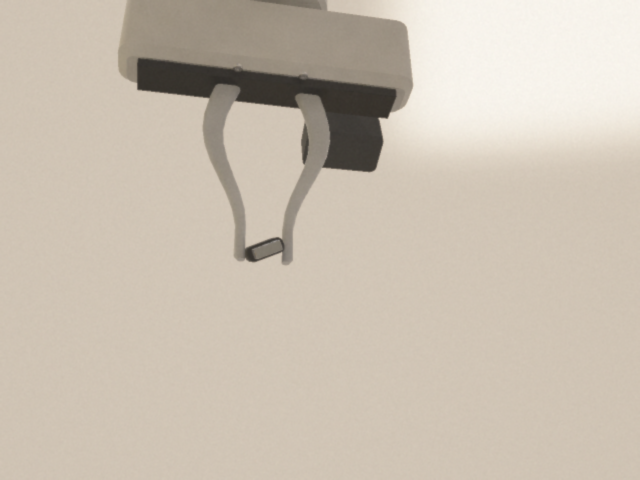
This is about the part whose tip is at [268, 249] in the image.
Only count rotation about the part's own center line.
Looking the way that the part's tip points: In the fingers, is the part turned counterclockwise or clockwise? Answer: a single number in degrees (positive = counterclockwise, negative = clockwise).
-25

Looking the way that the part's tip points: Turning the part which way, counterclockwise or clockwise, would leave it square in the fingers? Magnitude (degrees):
counterclockwise, 25°
